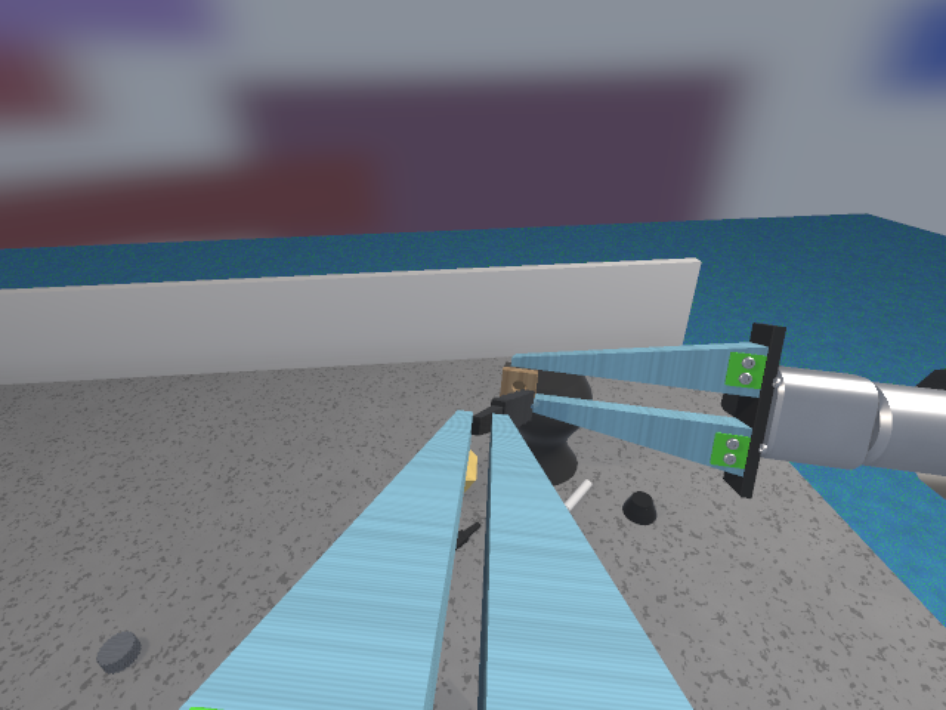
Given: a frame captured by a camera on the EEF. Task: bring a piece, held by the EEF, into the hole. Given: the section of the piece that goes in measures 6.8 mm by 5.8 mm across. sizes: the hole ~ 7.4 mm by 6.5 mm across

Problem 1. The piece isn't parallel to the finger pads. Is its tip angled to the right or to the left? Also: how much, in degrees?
Right, 21°

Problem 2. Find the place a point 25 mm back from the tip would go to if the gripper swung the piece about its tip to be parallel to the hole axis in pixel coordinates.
(529,418)

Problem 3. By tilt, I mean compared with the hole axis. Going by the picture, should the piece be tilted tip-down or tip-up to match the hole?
tip-up

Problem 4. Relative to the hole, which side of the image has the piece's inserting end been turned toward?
Right

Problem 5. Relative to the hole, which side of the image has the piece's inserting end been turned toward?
Right

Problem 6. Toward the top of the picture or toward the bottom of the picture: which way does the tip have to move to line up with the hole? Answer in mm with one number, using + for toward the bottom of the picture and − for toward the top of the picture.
-0.4

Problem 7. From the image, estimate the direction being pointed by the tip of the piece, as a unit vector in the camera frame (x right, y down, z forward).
[0.38, 0.00, 0.93]

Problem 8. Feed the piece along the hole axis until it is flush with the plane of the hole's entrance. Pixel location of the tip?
(531,387)

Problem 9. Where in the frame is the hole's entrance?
(518,386)

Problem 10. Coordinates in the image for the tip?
(530,402)

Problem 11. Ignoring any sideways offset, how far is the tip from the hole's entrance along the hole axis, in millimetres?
Unclear when looking along the axis: roughly 11 to 35 mm. A side view would settle it.

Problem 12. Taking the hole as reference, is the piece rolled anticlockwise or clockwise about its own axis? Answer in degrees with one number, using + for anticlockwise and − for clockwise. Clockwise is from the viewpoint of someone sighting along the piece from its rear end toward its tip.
1
